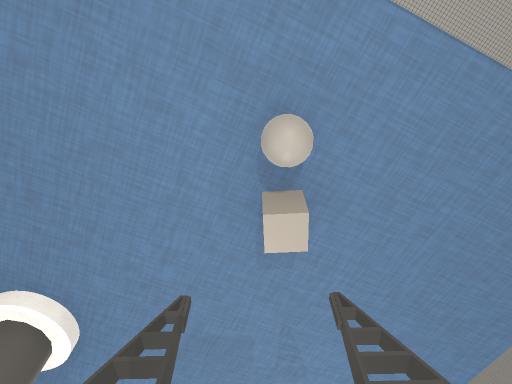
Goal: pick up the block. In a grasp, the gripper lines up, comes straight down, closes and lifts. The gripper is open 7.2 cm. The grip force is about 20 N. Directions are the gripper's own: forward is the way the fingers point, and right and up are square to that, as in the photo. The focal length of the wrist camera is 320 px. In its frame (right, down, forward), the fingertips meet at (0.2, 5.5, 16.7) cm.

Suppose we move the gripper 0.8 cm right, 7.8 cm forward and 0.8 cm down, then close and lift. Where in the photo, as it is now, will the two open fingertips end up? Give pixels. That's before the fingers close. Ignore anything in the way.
(221, 228) and (317, 226)

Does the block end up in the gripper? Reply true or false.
true

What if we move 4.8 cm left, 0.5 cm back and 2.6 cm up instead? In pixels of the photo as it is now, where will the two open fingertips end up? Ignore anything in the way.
(81, 267) and (234, 264)

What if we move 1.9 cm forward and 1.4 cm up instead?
(194, 255) and (323, 252)

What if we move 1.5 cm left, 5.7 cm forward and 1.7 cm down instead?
(186, 255) and (288, 253)

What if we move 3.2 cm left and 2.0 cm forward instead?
(141, 273) and (265, 271)

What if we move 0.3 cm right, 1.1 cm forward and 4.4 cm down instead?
(208, 338) and (325, 336)

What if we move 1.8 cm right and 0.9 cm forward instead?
(227, 285) and (358, 282)
